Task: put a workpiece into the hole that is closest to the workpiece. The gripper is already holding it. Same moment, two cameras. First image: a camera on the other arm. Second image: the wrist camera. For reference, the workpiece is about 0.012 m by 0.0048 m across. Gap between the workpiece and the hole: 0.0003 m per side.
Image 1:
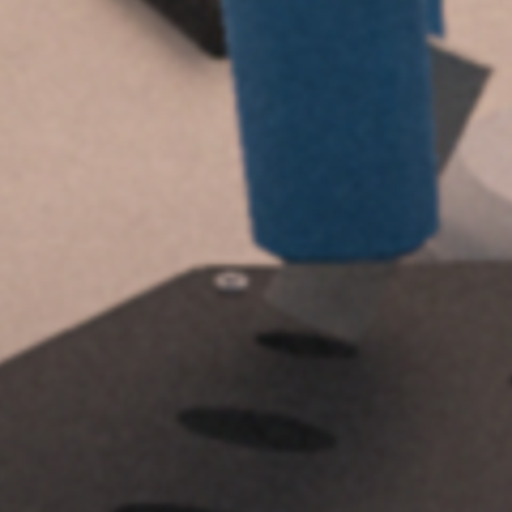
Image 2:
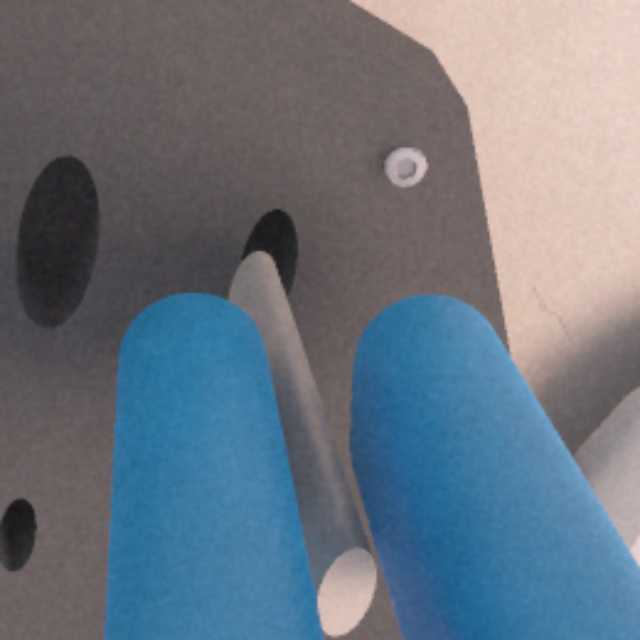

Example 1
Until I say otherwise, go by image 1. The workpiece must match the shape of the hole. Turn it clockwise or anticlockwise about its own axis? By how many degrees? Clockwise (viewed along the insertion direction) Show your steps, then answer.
Across its tip, its midline runs from (266, 298) to (360, 340)
Matched to the hole, that would run from (268, 296) to (359, 342)
So it's rolled about 8° anticlockwise
So: Clockwise, 8 degrees
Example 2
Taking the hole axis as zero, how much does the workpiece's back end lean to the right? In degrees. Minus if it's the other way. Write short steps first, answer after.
Tip at (313, 319)
30 mm back along its center line: (427, 79)
If it were straight, that would be at (327, 66)
The difference has a component of 101.6 px to the right
At about 9.45 px/mm, that's 101.6 / 9.45 = 10.8 mm
Its back end leans asin(10.8 / 30) = 21° that way, so its tip points to the left
So: 21
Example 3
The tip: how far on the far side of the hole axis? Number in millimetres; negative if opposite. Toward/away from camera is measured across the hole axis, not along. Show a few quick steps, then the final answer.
Image 1: tip at (313, 319), hole at (306, 345)
Image 2: tip at (253, 297), hole at (267, 270)
Let g be the gap along the axis, d the offset away from image 1's camera, and s the offset to the right in image 1
s ≈ 0.7 mm
In image 1 it looks 3.0 mm out along the axis: 0.88 g + 0.47 d = 3.0
In image 2 it looks -1.9 mm across the axis (right is positive): 0.99 d - 0.15 s = -1.9
Solving: g = 4.4 mm, d = -1.8 mm
So: -1.8
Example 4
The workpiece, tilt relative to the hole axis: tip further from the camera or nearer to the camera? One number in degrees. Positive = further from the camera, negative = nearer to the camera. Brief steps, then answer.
If it were straight, the workpiece would be seen about 63° from end-on
It's seen about 71° from end-on
Its back end leans 71 - 63 = 8° further from the camera, so its tip points nearer to the camera
So: -8
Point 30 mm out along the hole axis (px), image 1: (319, 99)
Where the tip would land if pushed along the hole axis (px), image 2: (249, 279)
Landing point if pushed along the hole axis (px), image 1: (312, 352)
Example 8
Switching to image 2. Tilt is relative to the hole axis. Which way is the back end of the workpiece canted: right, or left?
It's canted right.
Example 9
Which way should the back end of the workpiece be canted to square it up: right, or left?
It should be canted left.
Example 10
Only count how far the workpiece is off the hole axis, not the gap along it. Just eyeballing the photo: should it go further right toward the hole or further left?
It should go further right.
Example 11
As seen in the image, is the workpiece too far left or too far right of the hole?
Too far left
